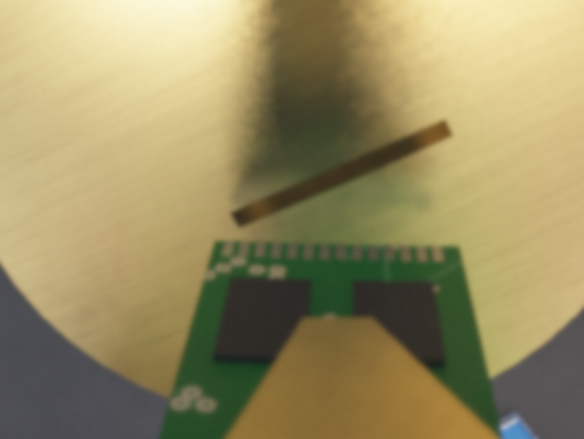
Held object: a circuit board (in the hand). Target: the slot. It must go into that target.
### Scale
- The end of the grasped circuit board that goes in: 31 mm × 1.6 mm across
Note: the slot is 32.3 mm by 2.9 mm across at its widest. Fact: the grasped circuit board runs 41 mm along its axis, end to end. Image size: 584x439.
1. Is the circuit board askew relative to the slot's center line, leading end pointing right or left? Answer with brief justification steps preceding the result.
Leading end at (337, 248)
10 mm back along its center line: (335, 292)
If it were straight, that would be at (340, 295)
The difference has a component of 4.4 px left
At about 8.65 px/mm, that's 4.4 / 8.65 = 0.5 mm
Its tail end leans asin(0.5 / 10) = 3° that way, so its leading end points right
=> Right
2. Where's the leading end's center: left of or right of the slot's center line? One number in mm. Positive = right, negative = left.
-1.2
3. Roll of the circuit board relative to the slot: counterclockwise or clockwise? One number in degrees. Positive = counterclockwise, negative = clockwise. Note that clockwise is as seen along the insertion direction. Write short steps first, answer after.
Across its leading end, its midline runs from (215, 244) to (458, 250)
Matched to the slot, that would run from (229, 289) to (450, 202)
So it's rolled about 26° clockwise
=> -26
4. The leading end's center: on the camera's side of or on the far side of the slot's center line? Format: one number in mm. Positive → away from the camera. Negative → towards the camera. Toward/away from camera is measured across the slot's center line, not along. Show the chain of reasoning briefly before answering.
Leading end at (337, 248), slot at (339, 175)
Gap along the axis ≈ 10.4 mm
Pushed straight in, it lands at (333, 207)
Its miss has a component of 30.9 px away from the camera
Scale that way ≈ 6.37 px/mm
Offset = 30.9 / 6.37 = 4.9 mm
=> 4.9
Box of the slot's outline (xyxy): [229, 118, 453, 228]
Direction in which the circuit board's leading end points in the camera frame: [0.06, -0.35, 0.94]
